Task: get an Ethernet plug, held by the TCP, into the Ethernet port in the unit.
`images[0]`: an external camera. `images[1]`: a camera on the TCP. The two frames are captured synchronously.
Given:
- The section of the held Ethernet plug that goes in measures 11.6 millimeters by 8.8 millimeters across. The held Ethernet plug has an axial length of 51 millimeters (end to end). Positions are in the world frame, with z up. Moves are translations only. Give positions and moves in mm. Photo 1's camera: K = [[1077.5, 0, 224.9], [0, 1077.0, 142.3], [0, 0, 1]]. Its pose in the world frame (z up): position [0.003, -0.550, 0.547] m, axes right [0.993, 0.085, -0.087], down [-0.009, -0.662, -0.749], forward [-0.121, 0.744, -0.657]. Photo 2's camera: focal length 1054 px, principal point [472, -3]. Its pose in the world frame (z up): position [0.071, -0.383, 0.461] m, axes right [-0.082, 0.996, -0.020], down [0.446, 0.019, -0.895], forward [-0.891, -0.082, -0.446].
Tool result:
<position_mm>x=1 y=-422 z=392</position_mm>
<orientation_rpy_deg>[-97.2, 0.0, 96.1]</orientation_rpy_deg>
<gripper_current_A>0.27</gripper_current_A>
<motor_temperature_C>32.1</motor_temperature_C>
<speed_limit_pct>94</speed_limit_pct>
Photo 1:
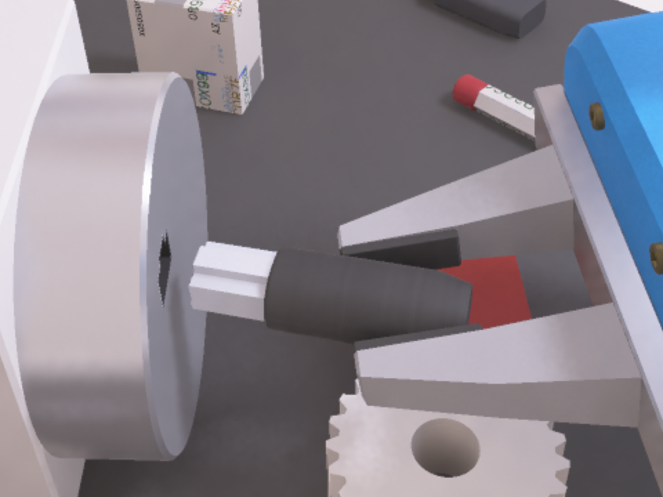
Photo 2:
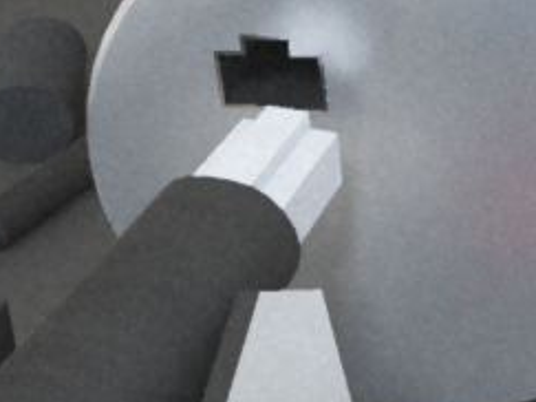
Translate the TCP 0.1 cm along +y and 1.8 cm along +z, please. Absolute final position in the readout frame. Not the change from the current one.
x=1 y=-421 z=410
